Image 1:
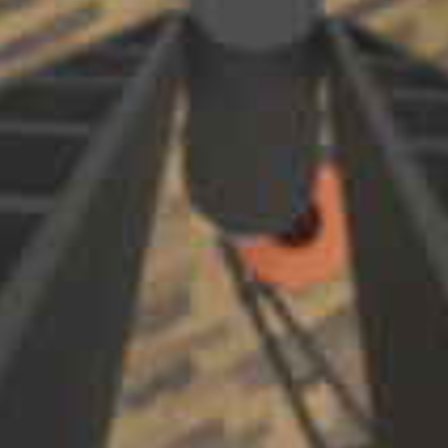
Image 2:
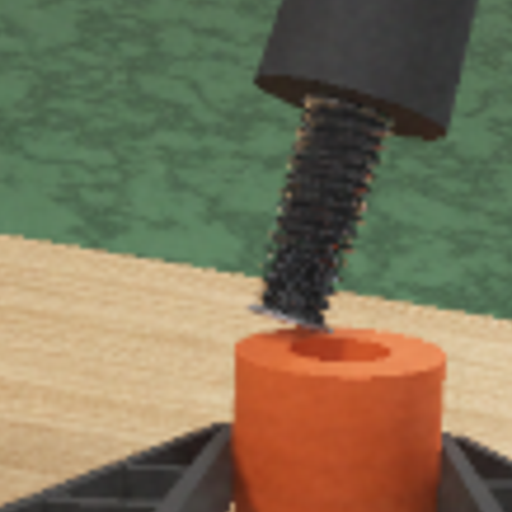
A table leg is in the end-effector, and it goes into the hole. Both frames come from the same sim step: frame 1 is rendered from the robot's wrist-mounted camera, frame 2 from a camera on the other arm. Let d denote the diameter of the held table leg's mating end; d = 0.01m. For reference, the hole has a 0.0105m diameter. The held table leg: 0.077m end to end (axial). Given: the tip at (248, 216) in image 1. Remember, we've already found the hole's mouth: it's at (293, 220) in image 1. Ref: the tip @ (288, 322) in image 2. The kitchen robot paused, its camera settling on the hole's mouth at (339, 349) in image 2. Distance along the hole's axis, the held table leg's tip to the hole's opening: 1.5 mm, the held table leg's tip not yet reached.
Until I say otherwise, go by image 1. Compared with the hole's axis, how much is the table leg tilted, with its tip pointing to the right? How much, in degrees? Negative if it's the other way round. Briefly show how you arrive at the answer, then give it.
Tip at (248, 216)
50 mm back along its center line: (252, 93)
If it were straight, that would be at (224, 215)
The difference has a component of 28.7 px to the right
At about 7.92 px/mm, that's 28.7 / 7.92 = 3.6 mm
Its back end leans asin(3.6 / 50) = 4° that way, so its tip points to the left
Final answer: -4
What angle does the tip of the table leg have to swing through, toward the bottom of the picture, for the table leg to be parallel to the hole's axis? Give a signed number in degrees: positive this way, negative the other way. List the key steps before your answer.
Tip at (248, 216)
50 mm back along its center line: (252, 93)
If it were straight, that would be at (224, 215)
The difference has a component of 122.8 px toward the top of the picture
At about 8.16 px/mm, that's 122.8 / 8.16 = 15.0 mm
Its back end leans asin(15.0 / 50) = 17° that way, so its tip points toward the bottom of the picture
Final answer: -17
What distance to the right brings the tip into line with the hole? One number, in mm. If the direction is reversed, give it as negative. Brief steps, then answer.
Tip at (248, 216), hole at (293, 220)
Gap along the axis ≈ 1.5 mm
Pushed straight in, it lands at (249, 216)
Its miss has a component of 43.6 px to the left
Scale that way ≈ 5.84 px/mm
Offset = 43.6 / 5.84 = 7.5 mm
Final answer: 7.5
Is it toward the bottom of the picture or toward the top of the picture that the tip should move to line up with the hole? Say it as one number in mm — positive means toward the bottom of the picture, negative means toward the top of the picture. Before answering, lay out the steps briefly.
Tip at (248, 216), hole at (293, 220)
Gap along the axis ≈ 1.5 mm
Pushed straight in, it lands at (249, 216)
Its miss has a component of 3.4 px toward the top of the picture
Scale that way ≈ 6.1 px/mm
Offset = 3.4 / 6.1 = 0.6 mm
Final answer: 0.6
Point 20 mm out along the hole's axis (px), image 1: (290, 220)
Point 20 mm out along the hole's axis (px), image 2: (348, 150)
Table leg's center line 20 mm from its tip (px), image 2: (341, 139)
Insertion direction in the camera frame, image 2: [-0.02, 0.97, 0.24]
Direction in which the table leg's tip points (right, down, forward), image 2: [-0.28, 0.96, 0.06]
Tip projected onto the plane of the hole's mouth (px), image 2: (287, 336)
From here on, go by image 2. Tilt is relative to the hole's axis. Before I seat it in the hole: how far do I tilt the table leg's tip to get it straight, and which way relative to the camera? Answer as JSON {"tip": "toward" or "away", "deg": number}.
{"tip": "away", "deg": 11}
